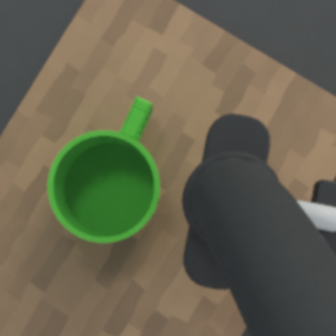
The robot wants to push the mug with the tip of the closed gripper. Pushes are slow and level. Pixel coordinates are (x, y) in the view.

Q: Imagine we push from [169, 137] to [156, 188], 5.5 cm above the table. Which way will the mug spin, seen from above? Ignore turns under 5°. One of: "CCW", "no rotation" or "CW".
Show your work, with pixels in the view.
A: In the view, it goes mostly down.
The center of mass is at [111, 179].
The push's line passes right of the center of mass.
Pushing down, right of the center of mass, turns it clockwise.
Answer: CW
